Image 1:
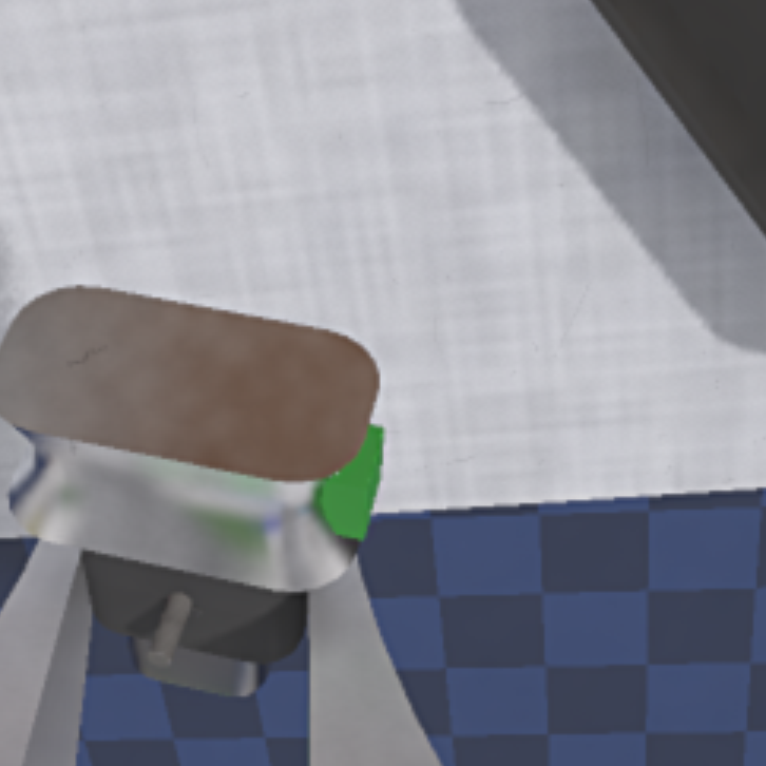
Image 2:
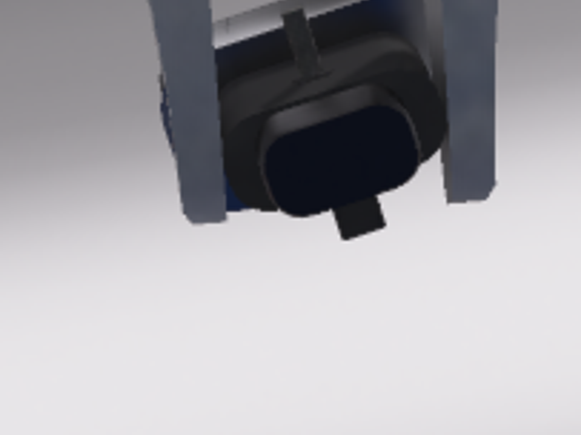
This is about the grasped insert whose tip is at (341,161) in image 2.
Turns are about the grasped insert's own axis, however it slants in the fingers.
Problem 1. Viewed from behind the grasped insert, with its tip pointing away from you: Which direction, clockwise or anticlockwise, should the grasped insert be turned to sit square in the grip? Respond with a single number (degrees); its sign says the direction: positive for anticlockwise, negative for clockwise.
14

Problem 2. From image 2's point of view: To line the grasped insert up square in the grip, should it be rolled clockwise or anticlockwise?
clockwise

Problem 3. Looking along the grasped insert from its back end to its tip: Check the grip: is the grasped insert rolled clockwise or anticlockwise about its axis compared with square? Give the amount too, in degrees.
clockwise, 14°
